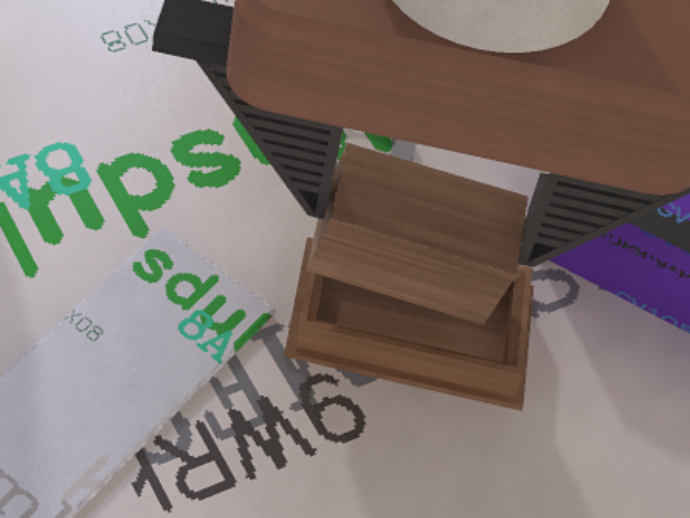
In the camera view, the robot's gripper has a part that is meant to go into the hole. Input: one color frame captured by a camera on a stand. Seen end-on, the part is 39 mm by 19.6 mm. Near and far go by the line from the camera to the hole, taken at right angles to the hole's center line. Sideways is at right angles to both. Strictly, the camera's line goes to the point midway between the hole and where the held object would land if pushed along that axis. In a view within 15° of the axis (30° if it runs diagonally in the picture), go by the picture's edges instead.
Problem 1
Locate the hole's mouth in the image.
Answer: (417, 295)
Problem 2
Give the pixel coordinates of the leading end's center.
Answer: (401, 259)
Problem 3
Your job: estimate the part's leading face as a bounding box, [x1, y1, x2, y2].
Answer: [306, 196, 495, 325]
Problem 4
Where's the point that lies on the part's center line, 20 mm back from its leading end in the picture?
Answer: (426, 214)
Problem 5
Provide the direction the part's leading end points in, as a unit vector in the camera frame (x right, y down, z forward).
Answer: [-0.07, 0.59, 0.80]
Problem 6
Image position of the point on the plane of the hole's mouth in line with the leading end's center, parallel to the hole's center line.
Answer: (396, 277)
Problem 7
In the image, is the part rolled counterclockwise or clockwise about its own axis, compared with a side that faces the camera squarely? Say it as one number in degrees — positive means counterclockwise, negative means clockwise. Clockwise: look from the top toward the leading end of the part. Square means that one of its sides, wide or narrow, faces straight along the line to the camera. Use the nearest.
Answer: 14.8
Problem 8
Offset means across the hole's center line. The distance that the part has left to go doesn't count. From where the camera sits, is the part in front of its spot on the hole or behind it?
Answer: behind
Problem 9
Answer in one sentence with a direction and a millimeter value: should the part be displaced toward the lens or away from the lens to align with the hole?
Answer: It should be displaced 3 mm toward the lens.
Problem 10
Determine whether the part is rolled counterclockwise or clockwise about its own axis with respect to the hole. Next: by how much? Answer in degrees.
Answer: clockwise, 1.3°
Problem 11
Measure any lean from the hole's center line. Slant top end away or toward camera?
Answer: away
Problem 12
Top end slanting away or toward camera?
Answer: toward
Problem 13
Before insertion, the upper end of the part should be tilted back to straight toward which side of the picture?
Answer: Left
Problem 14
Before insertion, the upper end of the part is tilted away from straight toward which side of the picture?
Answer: Right
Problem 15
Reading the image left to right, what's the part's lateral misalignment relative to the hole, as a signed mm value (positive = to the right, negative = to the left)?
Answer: -5 mm
